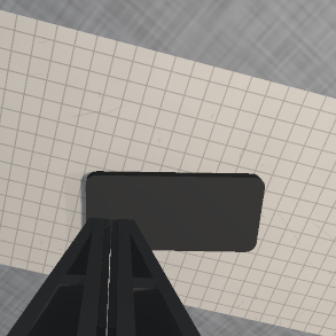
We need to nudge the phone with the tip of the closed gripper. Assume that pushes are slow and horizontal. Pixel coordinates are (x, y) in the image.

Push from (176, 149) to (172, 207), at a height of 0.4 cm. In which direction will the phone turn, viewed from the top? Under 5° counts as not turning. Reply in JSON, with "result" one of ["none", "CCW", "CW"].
{"result": "none"}
